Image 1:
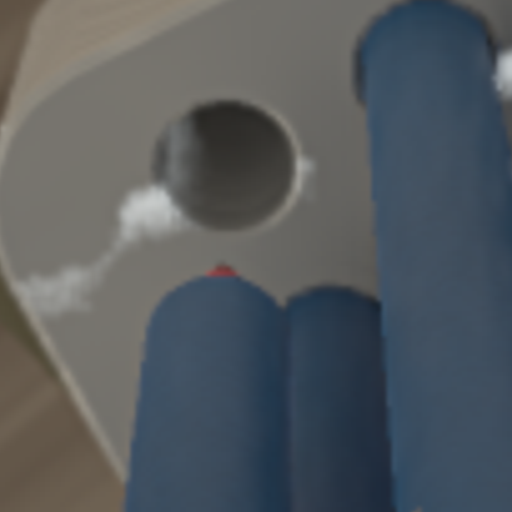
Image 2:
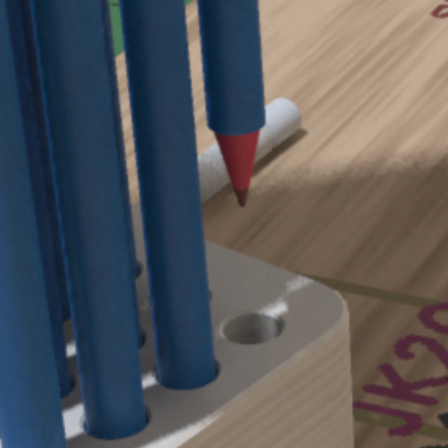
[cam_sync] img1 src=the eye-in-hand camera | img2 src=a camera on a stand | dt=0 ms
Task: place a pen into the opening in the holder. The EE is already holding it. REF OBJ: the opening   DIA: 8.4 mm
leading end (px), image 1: (223, 270)
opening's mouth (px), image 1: (227, 168)
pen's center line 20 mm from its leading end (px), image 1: (215, 396)
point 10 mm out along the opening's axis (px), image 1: (224, 217)
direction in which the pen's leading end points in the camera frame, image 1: [0.04, -0.29, 0.96]
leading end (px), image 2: (242, 205)
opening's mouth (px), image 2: (252, 326)
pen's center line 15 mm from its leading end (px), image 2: (235, 104)
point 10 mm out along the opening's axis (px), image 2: (248, 265)
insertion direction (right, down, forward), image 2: [-0.01, 0.86, 0.51]
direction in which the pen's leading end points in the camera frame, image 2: [-0.01, 0.86, 0.51]
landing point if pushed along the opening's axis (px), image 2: (251, 326)
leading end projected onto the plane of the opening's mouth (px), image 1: (229, 170)
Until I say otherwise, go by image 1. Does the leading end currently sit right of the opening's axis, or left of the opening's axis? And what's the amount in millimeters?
0 mm
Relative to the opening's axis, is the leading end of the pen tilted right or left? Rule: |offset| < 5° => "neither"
neither
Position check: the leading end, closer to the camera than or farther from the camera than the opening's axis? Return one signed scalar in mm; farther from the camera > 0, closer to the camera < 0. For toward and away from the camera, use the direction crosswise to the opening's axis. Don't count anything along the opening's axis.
0
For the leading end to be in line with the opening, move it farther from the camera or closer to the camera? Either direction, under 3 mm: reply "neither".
neither
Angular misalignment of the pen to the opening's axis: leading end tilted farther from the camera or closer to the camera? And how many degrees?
0°
